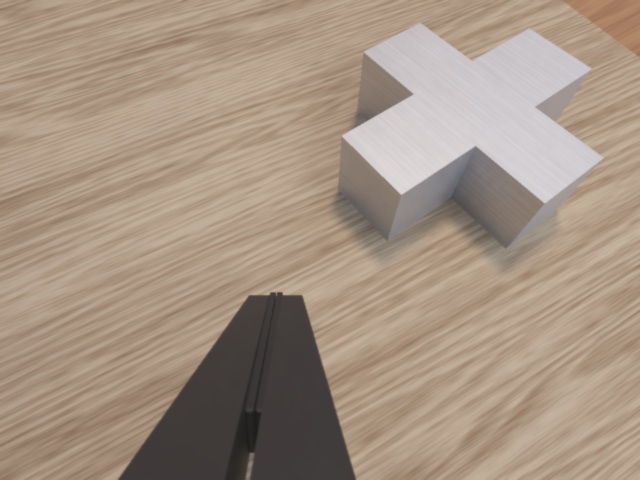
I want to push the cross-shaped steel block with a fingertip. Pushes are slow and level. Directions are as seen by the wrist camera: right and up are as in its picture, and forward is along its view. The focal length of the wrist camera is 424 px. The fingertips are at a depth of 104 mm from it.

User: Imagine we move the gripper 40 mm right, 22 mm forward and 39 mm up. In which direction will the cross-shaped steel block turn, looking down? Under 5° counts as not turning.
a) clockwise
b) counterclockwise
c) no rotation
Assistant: c

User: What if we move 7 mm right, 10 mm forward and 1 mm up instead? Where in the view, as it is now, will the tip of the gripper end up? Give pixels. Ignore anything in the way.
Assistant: (306, 299)

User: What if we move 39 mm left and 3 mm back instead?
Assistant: (112, 310)

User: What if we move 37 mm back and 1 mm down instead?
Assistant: (253, 352)
